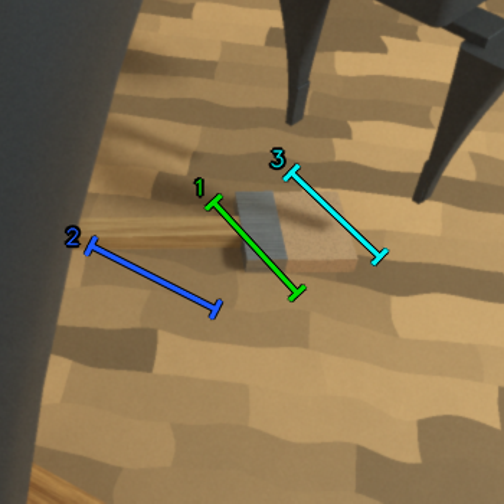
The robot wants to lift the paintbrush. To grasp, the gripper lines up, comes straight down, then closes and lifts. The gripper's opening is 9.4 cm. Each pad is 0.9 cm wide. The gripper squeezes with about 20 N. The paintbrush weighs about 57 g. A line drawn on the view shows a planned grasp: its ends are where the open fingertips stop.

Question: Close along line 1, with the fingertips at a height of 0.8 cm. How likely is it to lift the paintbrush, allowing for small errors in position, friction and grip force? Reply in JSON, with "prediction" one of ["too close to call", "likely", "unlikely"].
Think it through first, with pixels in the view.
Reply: Open fingertips: (213, 202) and (297, 293)
Way in: clear.
The fingers overlap it by 0.5 cm from their tips.
Width at the pads: 5.1 cm
Once gripped, the pads press on it about 25° from head-on.
Weight: about 57 g
Center of mass: (239, 231), 0.9 cm horizontally from the middle of where it's gripped
The pads can hold that.
Answer: {"prediction": "likely"}
